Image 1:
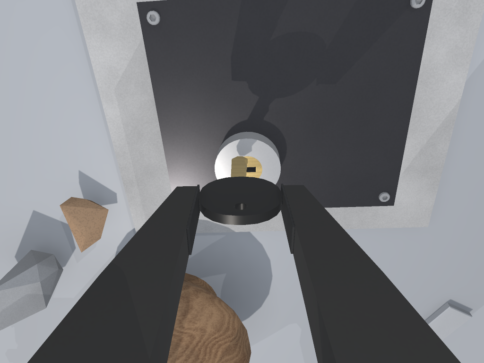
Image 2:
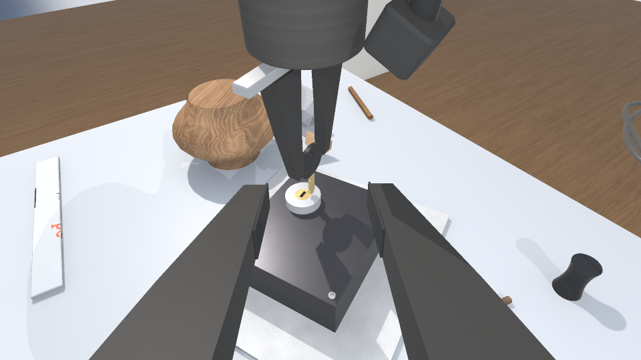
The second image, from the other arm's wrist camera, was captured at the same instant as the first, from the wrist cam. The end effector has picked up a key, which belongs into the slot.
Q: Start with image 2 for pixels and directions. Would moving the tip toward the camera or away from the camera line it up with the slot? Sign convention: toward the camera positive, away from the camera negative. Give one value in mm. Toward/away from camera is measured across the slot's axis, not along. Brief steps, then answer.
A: Image 2: tip at [311, 192], slot at [302, 194]
Image 1: tip at [240, 158], slot at [247, 169]
Let g be the gap along the axis, d the offset away from image 2's camera, and s the offset to the right in image 2
s ≈ 6.9 mm
In image 2 it looks 0.6 mm out along the axis: 0.72 g + 0.7 d - 0.01 s = 0.6
In image 1 it looks -3.4 mm across the axis (right is positive): -0.77 d - 0.63 s = -3.4
Solving: g = 2.1 mm, d = -1.2 mm
Answer: -1.2

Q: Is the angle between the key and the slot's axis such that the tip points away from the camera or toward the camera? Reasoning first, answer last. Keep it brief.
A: Tip at [311, 192]
30 mm back along its center line: [310, 165]
If it were straight, that would be at [309, 164]
The difference has a component of 1.7 px toward the camera
At about 0.86 px/mm, that's 1.7 / 0.86 = 2.0 mm
Its tail end leans asin(2.0 / 30) = 4° that way, so its tip points away from the camera
Answer: Away

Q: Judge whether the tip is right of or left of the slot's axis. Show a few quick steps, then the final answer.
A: Tip at [311, 192], slot at [302, 194]
Gap along the axis ≈ 2.1 mm
Pushed straight in, it lands at [311, 194]
Its miss has a component of 8.5 px right
Scale that way ≈ 1.24 px/mm
Offset = 8.5 / 1.24 = 6.9 mm
Answer: Right
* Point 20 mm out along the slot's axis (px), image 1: [246, 192]
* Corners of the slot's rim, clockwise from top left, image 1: [239, 167], [255, 166], [255, 171], [239, 172]
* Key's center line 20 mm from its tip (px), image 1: [240, 178]
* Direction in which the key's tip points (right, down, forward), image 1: [-0.01, -0.43, 0.90]
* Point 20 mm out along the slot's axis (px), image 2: [301, 175]
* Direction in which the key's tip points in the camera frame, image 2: [0.01, 0.70, 0.72]
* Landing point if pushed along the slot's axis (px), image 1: [240, 156]

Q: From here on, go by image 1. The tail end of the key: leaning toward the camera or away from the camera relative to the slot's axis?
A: Toward

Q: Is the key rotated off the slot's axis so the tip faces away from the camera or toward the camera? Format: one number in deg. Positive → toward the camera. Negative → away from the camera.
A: -3
